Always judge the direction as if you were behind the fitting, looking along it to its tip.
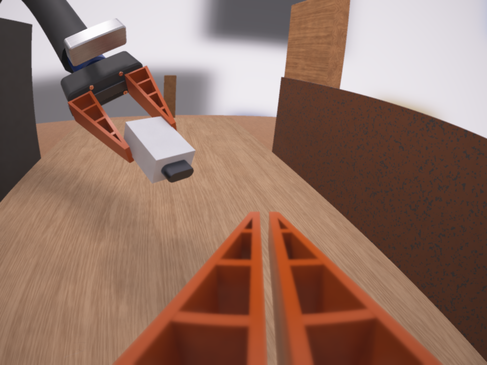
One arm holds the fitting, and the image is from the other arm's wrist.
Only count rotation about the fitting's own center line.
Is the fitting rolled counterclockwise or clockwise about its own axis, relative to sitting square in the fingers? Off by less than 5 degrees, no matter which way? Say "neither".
Counterclockwise

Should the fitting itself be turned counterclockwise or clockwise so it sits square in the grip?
Clockwise
